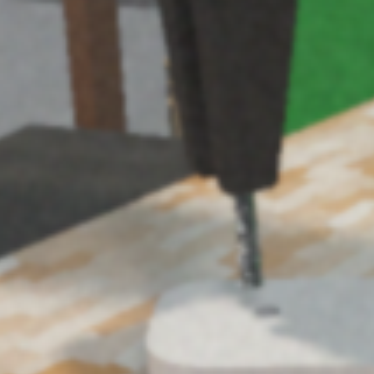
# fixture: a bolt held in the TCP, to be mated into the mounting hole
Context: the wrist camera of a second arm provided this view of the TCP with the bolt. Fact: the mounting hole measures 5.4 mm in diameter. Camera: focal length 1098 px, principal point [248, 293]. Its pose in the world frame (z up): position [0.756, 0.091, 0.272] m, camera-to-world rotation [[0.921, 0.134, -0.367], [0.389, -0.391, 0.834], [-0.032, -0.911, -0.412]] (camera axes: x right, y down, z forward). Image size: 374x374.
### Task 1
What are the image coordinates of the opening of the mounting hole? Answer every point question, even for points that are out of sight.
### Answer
[267, 311]
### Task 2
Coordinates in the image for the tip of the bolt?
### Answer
[252, 286]
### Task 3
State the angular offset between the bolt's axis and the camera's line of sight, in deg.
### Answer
68
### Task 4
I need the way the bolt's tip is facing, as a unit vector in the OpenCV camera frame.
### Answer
[0.09, 0.92, 0.38]
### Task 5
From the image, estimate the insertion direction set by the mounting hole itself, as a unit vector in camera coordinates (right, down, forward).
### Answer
[0.03, 0.91, 0.41]
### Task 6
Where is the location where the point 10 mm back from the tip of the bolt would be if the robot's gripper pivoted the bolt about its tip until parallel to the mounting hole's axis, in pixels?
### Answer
[250, 241]
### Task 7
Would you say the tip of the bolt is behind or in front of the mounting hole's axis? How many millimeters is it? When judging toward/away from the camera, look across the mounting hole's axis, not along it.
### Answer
2 mm in front
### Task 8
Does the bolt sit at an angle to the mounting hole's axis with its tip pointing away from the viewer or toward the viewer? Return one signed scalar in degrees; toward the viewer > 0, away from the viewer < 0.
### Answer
2
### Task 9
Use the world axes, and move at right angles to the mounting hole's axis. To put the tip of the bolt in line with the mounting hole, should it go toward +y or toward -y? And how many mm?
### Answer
3 mm +y
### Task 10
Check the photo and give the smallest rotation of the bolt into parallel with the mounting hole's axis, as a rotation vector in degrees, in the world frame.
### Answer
[0, 4, 0]
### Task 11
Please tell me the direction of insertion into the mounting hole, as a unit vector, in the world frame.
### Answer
[0.00, 0.00, -1.00]
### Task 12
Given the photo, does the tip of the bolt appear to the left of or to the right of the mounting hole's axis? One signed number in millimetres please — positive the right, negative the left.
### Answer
-3
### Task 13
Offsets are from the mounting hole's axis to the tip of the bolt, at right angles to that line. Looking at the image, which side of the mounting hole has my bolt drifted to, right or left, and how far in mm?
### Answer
Left, 3 mm
